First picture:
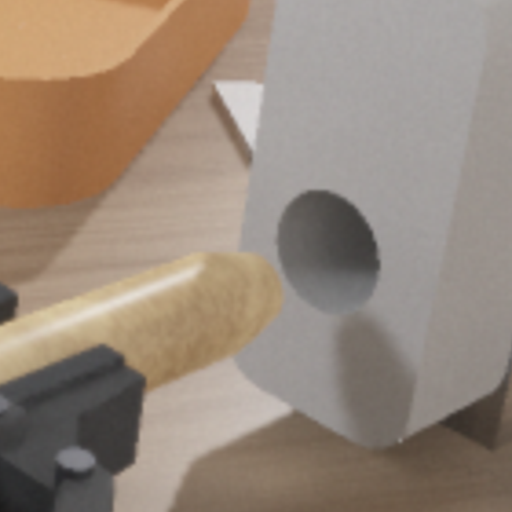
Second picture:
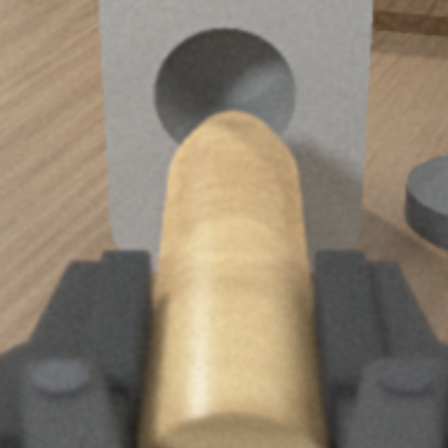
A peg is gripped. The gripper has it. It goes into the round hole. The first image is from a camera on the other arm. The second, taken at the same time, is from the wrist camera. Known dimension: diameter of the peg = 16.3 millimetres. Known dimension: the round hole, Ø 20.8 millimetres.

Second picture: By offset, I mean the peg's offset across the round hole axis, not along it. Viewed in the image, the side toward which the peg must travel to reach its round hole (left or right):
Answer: Left
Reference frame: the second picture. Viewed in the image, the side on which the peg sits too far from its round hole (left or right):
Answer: Right
